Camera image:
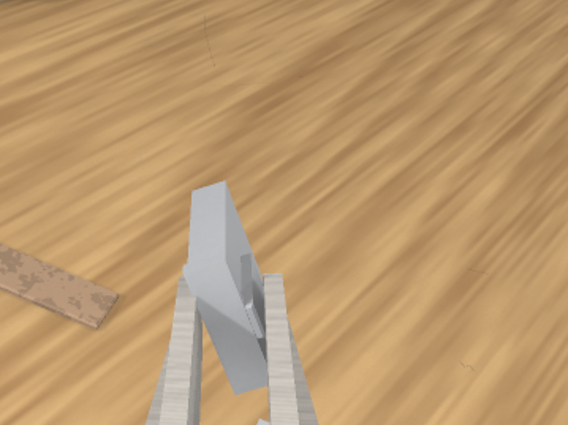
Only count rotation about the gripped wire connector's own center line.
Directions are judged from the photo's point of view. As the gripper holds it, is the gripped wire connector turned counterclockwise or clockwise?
Counterclockwise

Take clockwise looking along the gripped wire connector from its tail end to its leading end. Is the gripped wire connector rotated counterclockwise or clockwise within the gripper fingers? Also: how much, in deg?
17° counterclockwise

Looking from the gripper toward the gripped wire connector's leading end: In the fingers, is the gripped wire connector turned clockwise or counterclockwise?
Counterclockwise
